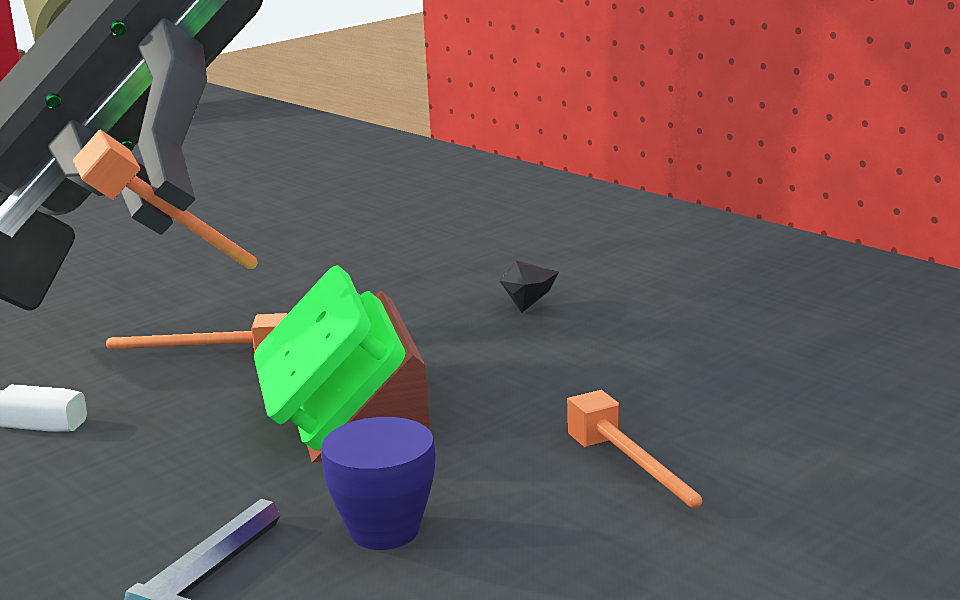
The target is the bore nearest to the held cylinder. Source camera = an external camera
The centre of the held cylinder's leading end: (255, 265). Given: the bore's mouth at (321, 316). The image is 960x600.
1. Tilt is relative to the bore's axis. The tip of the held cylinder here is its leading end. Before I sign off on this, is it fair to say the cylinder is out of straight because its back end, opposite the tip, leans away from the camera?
No
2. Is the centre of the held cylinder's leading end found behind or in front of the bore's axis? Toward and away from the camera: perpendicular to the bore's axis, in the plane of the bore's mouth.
Behind
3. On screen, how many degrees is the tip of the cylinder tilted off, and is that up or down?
4°, up
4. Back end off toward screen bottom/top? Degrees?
Toward screen bottom, 4°
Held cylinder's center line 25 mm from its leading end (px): (199, 227)
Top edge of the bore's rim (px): (325, 311)
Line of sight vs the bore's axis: 70 degrees
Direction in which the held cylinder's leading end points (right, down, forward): [0.60, 0.46, 0.66]
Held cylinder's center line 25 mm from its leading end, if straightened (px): (195, 217)
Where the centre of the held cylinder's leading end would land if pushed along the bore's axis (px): (318, 316)
